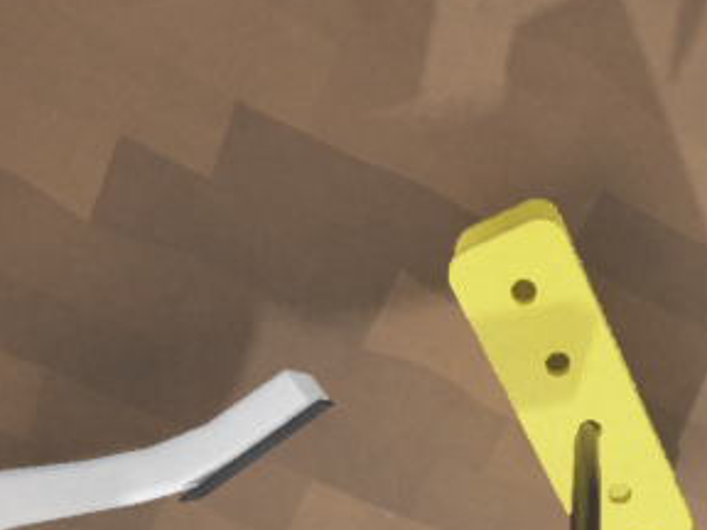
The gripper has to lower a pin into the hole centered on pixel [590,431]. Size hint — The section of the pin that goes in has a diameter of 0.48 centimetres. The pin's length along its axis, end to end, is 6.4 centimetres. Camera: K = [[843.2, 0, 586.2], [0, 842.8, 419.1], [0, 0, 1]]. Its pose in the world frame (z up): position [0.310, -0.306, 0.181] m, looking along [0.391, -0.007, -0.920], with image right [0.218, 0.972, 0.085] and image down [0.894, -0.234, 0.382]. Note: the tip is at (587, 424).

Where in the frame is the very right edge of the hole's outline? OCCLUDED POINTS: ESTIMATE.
(602, 428)
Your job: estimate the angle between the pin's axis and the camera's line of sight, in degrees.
25 degrees
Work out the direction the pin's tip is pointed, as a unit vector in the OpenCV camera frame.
[0.01, -0.41, 0.91]
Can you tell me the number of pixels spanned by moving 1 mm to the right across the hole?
5.0
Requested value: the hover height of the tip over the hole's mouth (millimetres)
11.1 mm
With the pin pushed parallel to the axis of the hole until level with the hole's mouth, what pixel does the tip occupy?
(582, 402)
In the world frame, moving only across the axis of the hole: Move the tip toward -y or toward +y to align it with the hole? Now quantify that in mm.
+y, 0.1 mm
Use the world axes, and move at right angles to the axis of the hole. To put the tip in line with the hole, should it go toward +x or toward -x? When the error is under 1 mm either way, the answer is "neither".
+x
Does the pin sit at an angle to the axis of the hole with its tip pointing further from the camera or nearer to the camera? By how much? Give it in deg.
Nearer, 1 degree
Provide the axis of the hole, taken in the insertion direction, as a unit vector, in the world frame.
[0.00, 0.00, -1.00]
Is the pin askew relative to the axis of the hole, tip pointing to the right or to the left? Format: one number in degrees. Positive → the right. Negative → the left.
6
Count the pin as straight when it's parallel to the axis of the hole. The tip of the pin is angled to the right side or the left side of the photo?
It is angled to the right side.
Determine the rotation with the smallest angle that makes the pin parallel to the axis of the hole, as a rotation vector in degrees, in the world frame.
[-6, -1, 0]
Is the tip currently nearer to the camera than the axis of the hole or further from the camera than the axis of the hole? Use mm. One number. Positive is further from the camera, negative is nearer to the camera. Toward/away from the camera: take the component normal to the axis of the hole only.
-6.4
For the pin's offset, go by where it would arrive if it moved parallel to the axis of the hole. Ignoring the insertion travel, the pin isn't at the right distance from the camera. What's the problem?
It's too close to the camera.
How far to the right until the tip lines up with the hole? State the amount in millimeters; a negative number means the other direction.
0.2
